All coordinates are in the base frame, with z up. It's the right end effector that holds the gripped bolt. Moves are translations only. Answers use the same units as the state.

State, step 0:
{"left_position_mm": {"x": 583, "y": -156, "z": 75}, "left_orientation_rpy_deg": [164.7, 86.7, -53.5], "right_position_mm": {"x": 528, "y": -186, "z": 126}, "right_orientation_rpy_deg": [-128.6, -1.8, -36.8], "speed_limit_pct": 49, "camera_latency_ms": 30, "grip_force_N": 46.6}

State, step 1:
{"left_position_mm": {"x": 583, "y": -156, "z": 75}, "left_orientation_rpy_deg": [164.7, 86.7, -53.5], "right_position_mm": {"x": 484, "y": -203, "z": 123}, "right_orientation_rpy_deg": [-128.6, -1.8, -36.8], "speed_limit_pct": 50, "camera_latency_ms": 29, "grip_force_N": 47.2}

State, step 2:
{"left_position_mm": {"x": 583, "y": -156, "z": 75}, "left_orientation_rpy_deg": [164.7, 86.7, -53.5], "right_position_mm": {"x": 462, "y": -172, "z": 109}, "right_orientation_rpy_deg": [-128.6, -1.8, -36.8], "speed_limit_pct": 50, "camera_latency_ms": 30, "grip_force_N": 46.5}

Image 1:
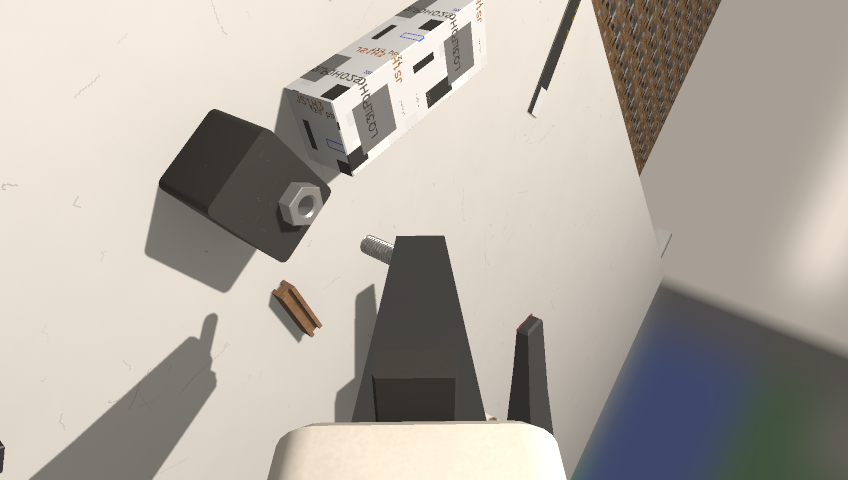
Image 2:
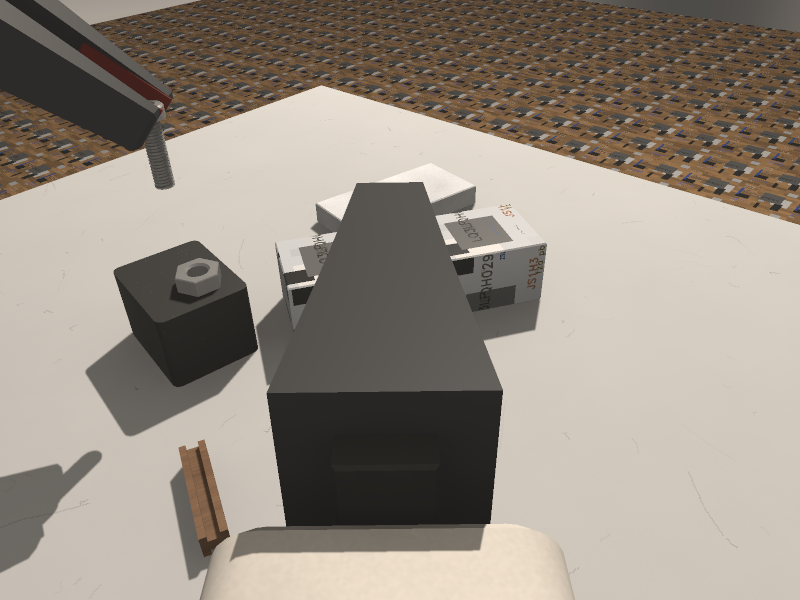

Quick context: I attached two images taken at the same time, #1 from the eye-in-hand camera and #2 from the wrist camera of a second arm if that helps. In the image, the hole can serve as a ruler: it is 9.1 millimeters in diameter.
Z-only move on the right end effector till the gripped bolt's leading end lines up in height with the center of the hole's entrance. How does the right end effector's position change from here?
{"x": 0, "y": 0, "z": -40}

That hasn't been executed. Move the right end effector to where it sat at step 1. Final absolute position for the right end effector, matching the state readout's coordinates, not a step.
{"x": 484, "y": -203, "z": 123}

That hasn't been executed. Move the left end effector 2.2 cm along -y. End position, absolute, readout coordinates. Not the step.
{"x": 583, "y": -178, "z": 75}
